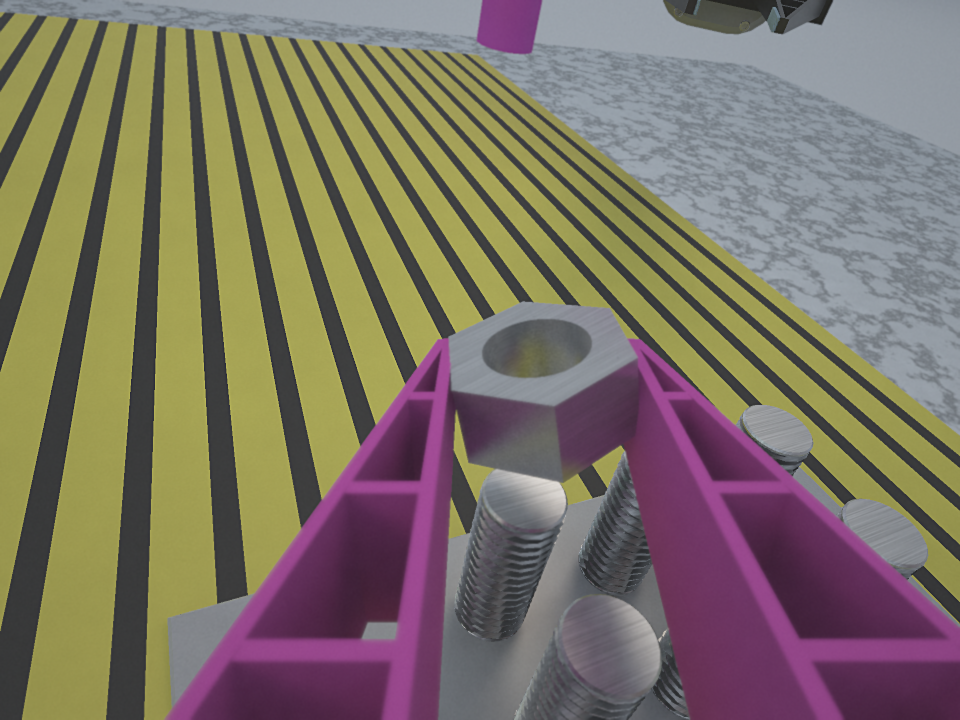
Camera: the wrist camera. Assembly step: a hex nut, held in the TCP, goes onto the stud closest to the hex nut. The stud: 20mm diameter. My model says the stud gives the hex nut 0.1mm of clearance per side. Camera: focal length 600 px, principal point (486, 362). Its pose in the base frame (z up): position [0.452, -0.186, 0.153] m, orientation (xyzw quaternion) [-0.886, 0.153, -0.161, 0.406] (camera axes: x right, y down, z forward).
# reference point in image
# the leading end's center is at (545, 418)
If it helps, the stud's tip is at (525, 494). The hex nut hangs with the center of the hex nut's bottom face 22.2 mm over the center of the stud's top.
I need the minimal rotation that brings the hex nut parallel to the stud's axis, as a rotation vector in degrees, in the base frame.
[13, 14, 0]

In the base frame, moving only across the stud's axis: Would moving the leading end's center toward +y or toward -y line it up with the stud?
-y

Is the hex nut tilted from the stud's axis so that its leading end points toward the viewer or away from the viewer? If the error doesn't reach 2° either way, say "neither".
neither

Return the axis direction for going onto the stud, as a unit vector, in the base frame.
[0.00, 0.00, -1.00]

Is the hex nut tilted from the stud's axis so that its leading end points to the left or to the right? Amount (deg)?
19° right

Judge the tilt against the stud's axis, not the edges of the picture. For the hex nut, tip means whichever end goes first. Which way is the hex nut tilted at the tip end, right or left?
Right

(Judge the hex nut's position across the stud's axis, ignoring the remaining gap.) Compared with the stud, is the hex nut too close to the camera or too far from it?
Too far

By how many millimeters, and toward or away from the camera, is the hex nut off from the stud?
1 mm away from the camera.

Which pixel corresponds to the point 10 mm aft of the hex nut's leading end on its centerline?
(540, 377)

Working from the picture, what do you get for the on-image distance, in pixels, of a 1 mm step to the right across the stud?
4.6

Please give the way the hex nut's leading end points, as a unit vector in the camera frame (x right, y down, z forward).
[0.15, 0.83, 0.53]

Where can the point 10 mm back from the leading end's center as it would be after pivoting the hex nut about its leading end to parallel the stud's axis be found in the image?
(557, 381)

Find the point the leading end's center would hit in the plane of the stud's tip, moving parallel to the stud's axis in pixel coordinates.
(523, 490)

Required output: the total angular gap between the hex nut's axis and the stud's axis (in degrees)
19
